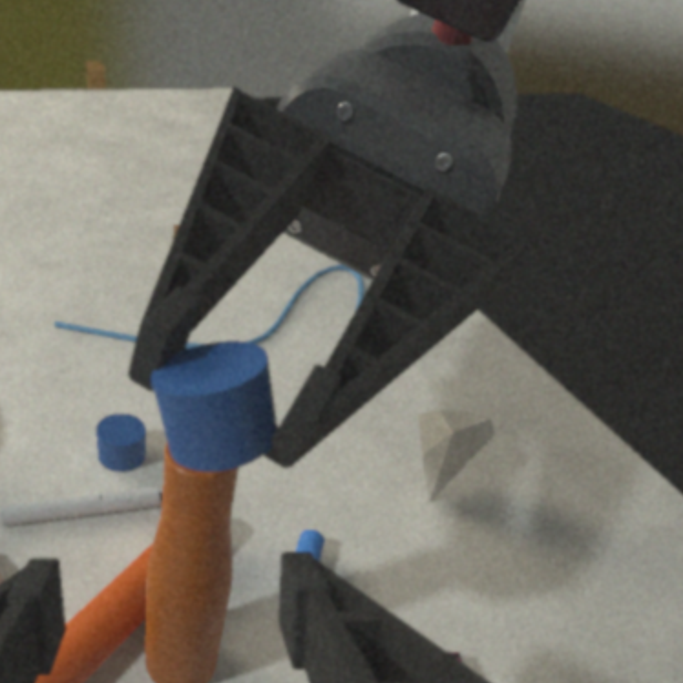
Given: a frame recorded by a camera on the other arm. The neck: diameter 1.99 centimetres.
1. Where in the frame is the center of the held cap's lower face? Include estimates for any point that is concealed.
[223, 440]
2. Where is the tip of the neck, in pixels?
[203, 449]
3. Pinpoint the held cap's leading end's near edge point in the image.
[217, 472]
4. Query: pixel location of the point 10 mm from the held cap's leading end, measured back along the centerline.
[215, 402]
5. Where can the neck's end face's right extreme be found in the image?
[241, 454]
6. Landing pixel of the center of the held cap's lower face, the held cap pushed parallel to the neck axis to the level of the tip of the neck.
[218, 479]
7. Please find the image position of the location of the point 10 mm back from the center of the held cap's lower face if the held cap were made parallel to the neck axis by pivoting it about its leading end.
[228, 406]
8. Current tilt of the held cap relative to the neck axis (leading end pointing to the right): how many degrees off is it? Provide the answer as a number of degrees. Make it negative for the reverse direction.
16
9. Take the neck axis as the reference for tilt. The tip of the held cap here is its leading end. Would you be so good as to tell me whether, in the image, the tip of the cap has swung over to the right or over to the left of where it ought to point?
It has swung 16° over to the right.
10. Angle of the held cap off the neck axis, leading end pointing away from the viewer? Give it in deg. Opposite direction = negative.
-9
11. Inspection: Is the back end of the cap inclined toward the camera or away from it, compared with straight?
The back end is inclined 9° away from the camera.
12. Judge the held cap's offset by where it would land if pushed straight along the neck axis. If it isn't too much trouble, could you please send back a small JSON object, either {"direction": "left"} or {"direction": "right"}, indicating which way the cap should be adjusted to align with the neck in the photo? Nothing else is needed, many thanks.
{"direction": "left"}
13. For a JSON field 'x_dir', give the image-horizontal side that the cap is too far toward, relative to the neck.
right
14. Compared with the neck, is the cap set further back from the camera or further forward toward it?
Further forward
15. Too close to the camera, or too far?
Too close.
